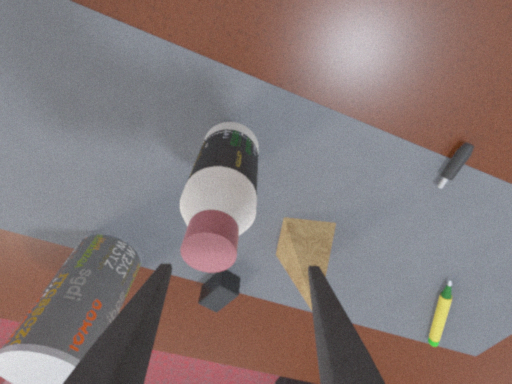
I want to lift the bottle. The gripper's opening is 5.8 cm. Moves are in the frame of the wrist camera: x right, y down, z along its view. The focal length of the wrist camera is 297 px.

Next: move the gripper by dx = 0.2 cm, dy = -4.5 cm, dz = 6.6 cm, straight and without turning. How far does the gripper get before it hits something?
About 2.8 cm

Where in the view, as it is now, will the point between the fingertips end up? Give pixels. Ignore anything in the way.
[248, 172]

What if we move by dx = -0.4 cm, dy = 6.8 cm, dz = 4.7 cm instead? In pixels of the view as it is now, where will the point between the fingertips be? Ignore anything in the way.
[237, 362]

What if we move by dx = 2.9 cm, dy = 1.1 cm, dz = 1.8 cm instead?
[300, 280]
